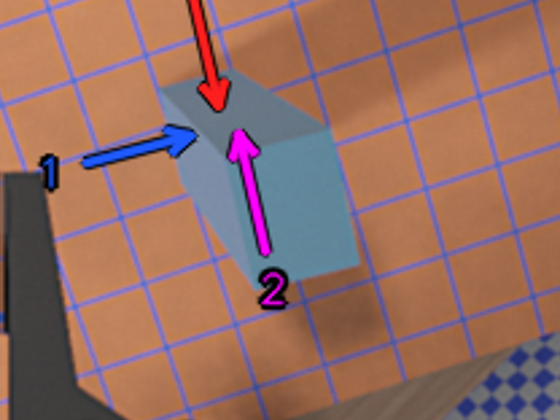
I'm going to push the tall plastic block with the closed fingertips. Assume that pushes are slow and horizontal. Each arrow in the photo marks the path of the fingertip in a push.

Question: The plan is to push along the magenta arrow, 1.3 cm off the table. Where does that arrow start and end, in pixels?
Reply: From [265, 251] to [238, 134]

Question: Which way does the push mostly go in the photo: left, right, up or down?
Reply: up

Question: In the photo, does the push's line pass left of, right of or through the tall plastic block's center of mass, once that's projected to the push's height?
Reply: Right of it

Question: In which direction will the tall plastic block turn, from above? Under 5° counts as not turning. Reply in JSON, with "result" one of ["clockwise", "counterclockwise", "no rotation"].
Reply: {"result": "counterclockwise"}
